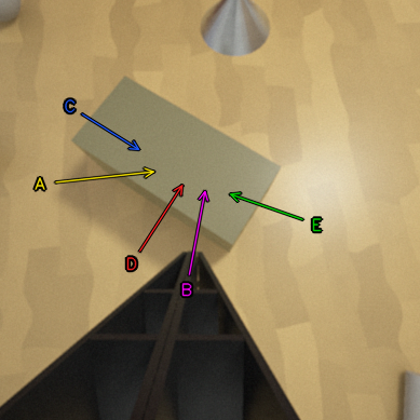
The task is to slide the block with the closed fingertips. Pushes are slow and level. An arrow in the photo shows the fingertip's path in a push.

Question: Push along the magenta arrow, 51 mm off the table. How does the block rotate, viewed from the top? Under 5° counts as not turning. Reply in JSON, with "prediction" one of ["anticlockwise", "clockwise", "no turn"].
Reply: {"prediction": "anticlockwise"}
